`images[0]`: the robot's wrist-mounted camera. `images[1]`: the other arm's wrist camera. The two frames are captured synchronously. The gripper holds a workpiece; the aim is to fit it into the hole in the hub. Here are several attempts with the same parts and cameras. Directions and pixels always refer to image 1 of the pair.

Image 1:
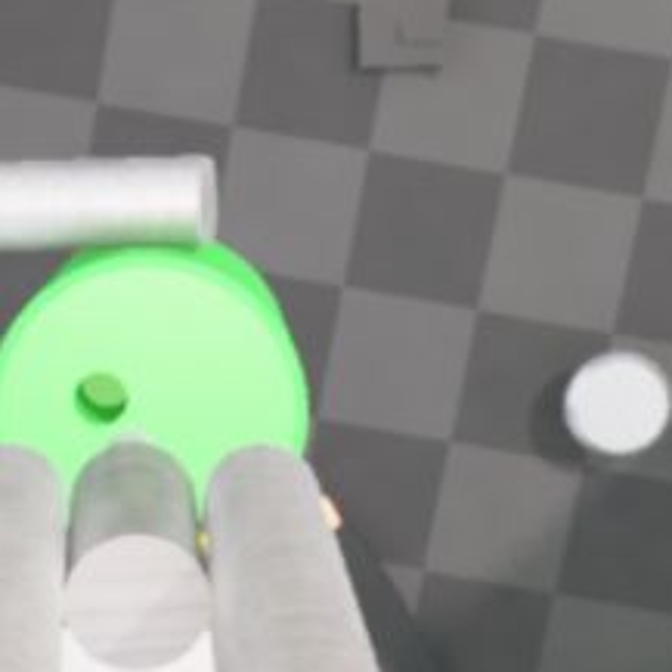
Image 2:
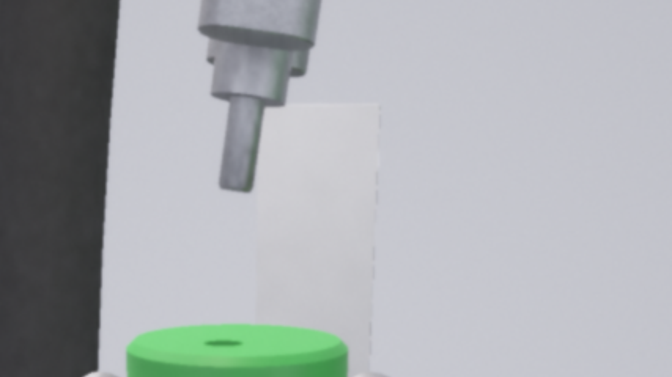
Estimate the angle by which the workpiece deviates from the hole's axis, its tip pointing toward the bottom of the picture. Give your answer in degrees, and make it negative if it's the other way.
-8
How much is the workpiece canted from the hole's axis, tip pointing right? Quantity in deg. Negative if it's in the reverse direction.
-3
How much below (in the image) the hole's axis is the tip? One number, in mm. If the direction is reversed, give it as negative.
+1.6
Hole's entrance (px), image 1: [100, 398]
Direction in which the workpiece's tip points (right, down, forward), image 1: [-0.02, -0.31, 0.95]

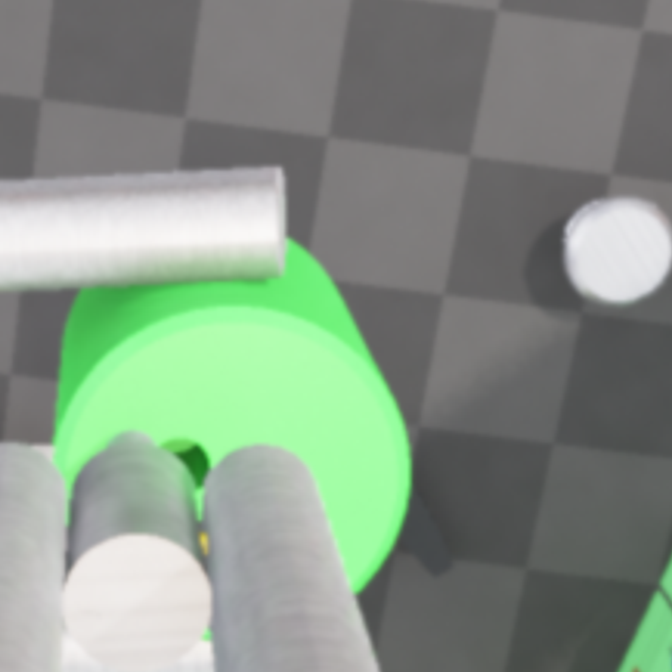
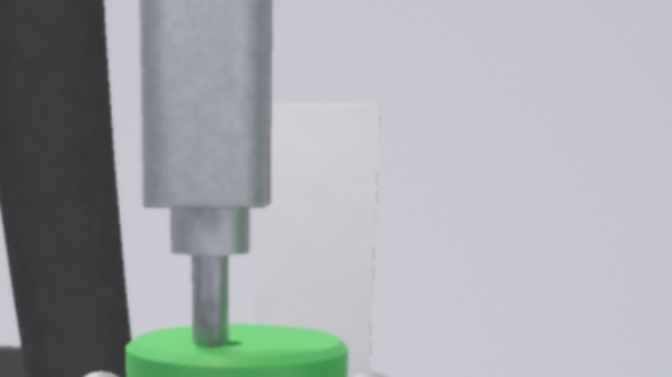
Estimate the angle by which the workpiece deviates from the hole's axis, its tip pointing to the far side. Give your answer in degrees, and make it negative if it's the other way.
0
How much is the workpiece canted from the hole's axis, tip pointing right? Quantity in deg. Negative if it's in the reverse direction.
0
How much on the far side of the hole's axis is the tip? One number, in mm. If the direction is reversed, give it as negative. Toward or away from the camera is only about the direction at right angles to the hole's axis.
-1.9
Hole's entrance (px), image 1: [180, 467]
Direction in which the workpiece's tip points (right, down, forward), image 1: [-0.02, -0.31, 0.95]

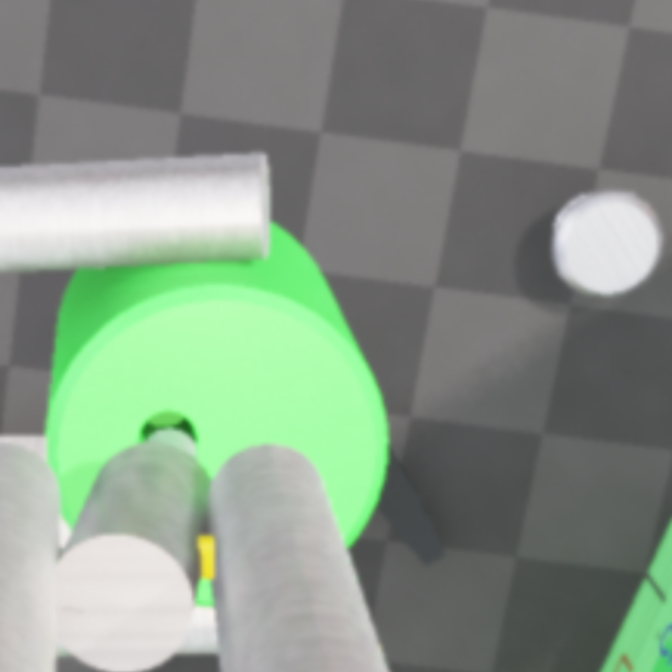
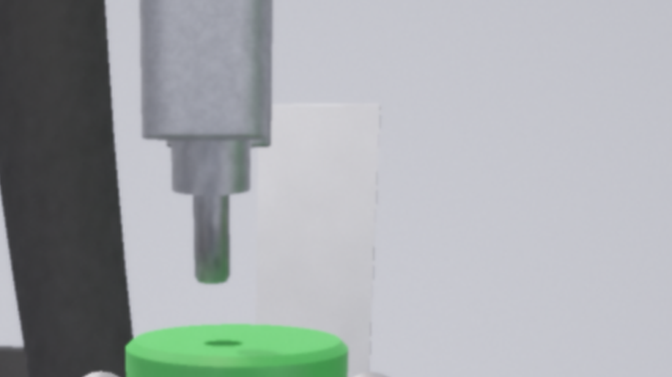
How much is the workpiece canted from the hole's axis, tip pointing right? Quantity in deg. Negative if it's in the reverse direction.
+8
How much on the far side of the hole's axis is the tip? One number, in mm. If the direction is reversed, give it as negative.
-1.6
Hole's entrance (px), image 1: [167, 438]
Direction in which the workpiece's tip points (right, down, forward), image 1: [0.12, -0.31, 0.94]
